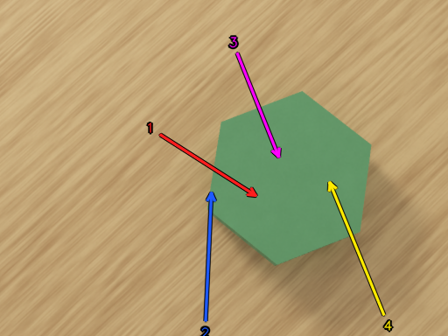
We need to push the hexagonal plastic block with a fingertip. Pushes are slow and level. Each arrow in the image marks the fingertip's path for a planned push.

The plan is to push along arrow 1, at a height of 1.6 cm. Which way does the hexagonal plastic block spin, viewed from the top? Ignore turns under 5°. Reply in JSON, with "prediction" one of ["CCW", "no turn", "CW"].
{"prediction": "CCW"}
